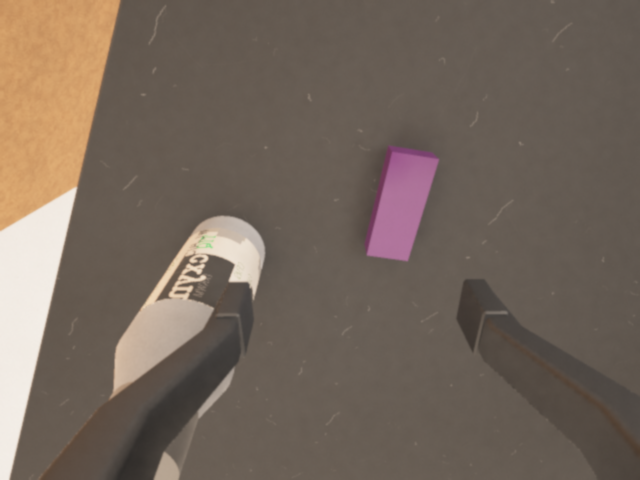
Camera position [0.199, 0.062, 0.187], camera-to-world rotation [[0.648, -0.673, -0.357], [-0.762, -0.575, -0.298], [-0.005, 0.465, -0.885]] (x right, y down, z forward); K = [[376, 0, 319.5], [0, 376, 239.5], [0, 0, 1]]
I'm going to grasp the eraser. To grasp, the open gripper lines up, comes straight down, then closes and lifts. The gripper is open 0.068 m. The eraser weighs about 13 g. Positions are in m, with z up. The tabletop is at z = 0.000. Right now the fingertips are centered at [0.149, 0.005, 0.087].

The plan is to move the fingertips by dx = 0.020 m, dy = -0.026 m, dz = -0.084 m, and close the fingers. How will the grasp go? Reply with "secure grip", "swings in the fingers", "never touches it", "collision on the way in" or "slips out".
secure grip
